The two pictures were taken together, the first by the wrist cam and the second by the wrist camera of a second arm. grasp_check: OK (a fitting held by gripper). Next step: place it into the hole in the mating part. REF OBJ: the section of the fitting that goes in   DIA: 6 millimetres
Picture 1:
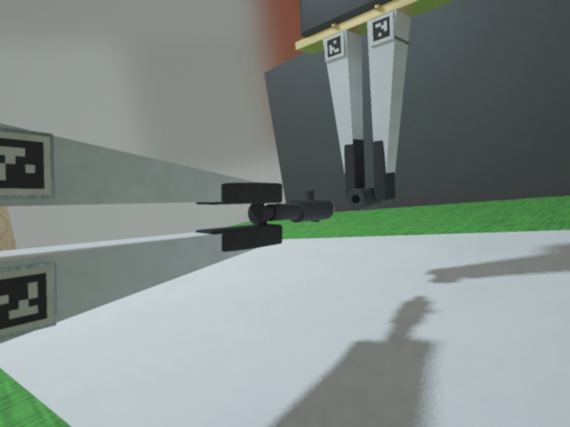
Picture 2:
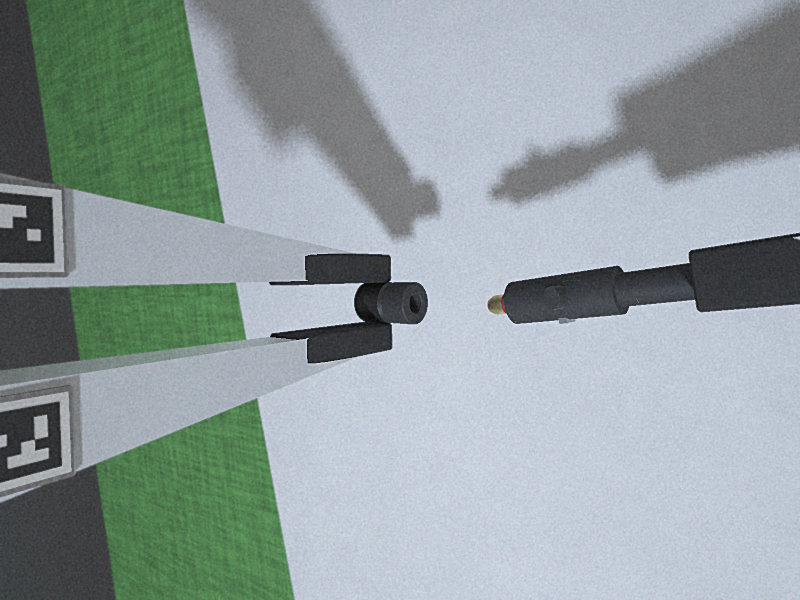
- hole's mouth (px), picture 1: [355, 199]
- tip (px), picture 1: [331, 208]
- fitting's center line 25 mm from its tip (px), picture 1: [309, 210]
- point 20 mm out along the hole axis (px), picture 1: [337, 200]
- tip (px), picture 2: [491, 305]
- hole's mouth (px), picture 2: [416, 303]
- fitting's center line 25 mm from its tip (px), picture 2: [569, 296]
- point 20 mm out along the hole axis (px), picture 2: [467, 304]
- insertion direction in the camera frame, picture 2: [-0.77, 0.00, 0.64]
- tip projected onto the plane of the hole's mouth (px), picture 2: [424, 303]
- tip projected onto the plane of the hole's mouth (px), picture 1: [355, 206]

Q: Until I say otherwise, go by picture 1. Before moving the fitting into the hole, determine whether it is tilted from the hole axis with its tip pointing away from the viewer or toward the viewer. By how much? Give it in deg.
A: 8° away

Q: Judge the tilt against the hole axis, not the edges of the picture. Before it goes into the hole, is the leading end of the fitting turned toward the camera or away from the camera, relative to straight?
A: away

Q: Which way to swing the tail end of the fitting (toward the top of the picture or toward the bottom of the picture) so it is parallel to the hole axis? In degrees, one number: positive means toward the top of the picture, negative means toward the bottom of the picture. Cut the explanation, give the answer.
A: -2

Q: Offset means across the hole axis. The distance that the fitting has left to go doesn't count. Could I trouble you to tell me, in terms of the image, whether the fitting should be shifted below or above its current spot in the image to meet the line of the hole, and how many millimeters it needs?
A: Above, 5 mm

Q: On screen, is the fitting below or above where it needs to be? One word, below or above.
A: below

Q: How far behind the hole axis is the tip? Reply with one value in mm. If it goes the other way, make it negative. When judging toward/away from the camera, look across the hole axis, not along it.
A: 1

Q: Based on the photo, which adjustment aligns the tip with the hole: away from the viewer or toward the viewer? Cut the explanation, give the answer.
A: toward
